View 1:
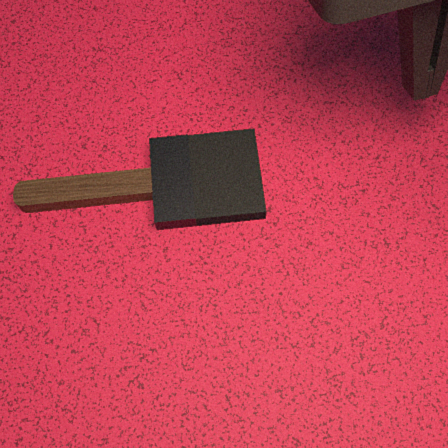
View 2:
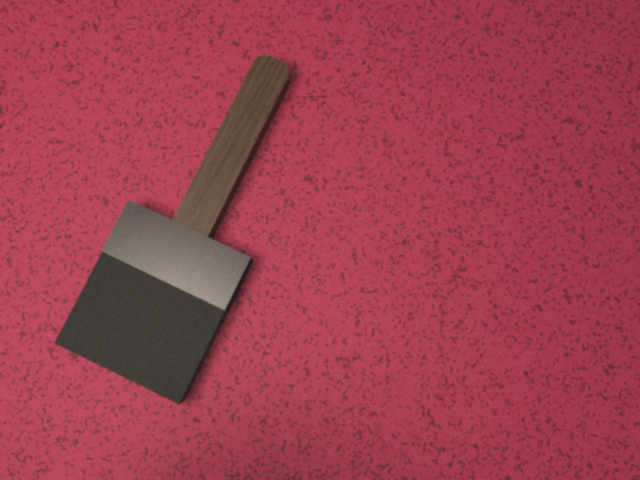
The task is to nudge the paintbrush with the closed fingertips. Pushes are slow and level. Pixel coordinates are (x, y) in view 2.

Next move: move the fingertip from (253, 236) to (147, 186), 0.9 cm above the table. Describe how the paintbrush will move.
It slides, and turns counterclockwise by about 30° (seen from above).
